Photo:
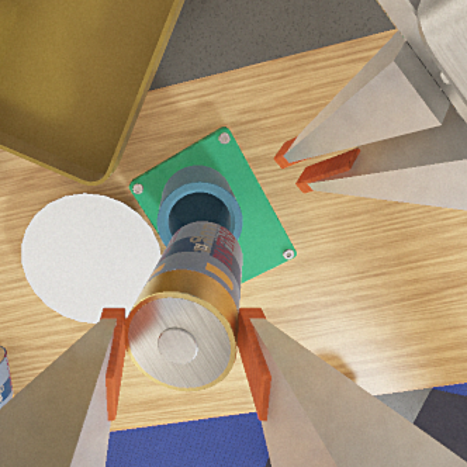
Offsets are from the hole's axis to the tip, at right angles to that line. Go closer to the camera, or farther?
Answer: Closer.

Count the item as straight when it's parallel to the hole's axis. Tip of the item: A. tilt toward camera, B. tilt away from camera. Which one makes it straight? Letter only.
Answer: A

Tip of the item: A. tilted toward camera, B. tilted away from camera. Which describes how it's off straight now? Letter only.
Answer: B

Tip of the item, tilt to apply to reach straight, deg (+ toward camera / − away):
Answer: 2°

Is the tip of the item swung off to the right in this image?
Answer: Yes.

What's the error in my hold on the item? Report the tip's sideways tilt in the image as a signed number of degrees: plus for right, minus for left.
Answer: 10°

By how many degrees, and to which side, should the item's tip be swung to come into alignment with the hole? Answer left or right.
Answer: 10 degrees, left
